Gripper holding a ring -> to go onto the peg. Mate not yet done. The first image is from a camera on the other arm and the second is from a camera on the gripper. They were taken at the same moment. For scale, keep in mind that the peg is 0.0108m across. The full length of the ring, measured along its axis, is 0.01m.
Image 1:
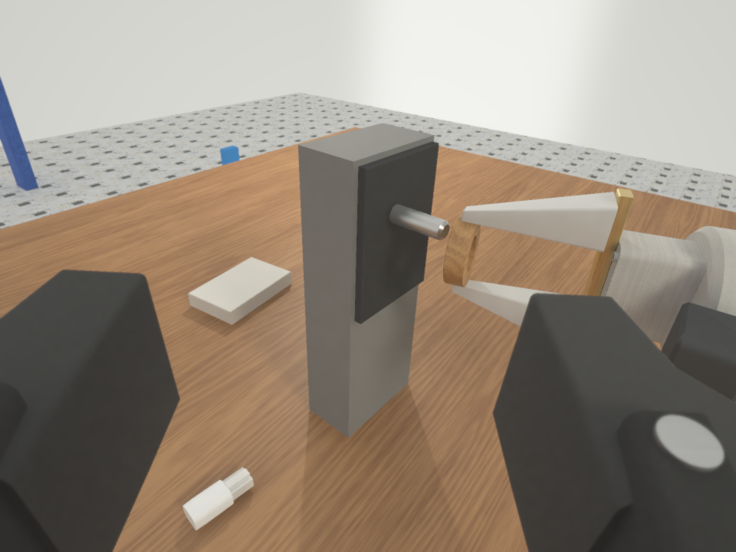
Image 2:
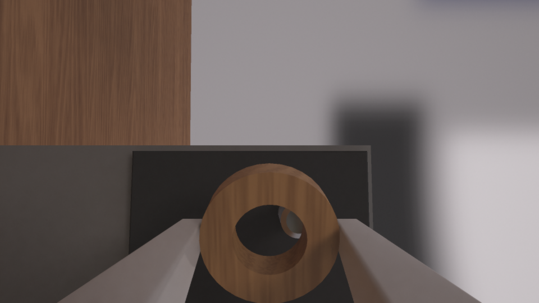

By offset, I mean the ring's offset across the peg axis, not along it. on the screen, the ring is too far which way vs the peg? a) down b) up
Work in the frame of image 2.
a

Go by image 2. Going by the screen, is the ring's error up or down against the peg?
The error is down on the screen.

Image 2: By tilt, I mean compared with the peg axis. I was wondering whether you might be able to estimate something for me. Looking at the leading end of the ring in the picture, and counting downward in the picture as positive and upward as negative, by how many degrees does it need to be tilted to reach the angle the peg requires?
+16.6°

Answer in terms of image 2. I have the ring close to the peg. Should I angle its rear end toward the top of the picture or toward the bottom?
Top

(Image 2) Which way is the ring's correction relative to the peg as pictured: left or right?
Right
